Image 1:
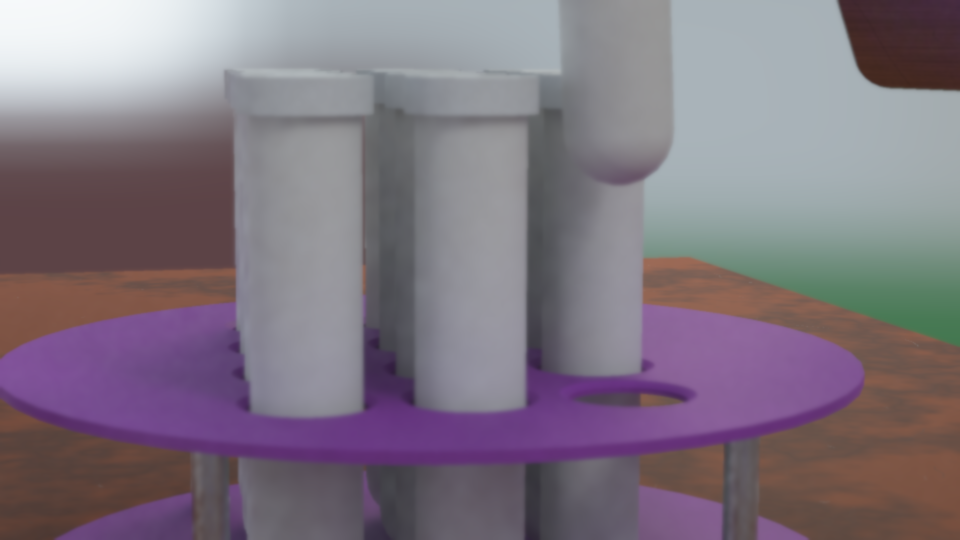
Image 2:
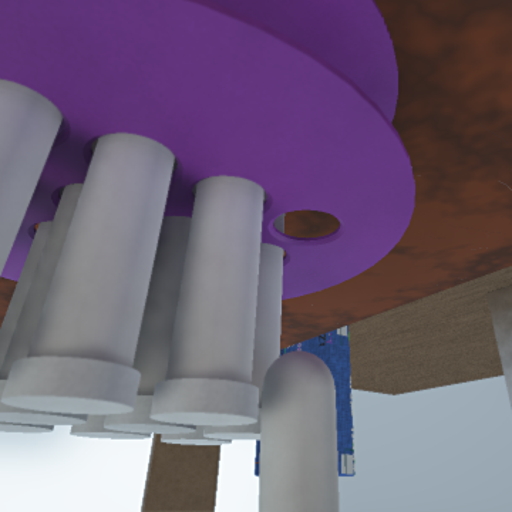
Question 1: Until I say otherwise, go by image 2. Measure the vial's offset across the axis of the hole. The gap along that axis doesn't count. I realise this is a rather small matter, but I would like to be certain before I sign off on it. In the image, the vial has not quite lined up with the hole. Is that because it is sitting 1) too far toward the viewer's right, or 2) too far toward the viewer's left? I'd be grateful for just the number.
2

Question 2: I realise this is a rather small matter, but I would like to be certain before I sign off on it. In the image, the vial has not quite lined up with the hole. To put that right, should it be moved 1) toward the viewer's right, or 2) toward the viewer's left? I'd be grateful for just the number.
1

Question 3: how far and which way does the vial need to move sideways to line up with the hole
1.7 mm right

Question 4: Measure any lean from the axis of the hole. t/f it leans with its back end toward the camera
false

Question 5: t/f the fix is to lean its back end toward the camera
true

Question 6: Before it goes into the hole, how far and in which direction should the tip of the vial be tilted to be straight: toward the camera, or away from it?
6° away from the camera
